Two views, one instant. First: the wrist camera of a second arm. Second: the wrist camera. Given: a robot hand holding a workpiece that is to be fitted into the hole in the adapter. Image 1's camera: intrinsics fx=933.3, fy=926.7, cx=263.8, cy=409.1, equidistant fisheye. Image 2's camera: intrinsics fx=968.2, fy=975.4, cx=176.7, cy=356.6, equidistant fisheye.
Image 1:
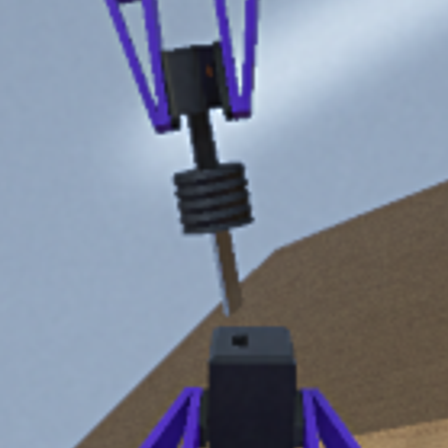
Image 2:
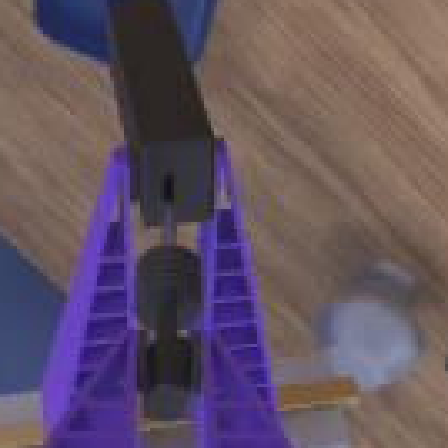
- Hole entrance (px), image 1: [239, 340]
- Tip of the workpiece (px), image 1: [233, 311]
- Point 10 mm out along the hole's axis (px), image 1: [240, 287]
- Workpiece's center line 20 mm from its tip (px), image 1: [213, 202]
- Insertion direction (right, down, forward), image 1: [-0.01, 0.94, 0.33]
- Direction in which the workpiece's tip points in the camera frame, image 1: [0.16, 0.93, 0.33]
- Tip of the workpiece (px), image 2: [168, 215]
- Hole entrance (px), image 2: [169, 189]
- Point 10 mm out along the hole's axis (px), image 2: [177, 221]
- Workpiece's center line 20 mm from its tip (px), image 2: [167, 287]
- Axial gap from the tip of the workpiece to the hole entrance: 6 mm
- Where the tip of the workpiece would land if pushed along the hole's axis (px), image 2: [164, 197]
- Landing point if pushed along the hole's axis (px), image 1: [233, 342]
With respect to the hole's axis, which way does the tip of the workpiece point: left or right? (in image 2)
Right
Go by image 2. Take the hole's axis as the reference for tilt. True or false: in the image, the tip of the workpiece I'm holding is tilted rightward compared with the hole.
True
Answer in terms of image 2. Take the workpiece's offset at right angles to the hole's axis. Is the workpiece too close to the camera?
No.
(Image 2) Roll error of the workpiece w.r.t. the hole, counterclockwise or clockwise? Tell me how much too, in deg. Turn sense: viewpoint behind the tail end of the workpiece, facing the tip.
Hard to tell from this view: probably between 38 degrees clockwise and 9 degrees clockwise. I'd look again from closer, or from another side.
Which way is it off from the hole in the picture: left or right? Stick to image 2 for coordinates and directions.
Left
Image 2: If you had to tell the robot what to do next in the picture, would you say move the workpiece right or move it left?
I'd say move it right.
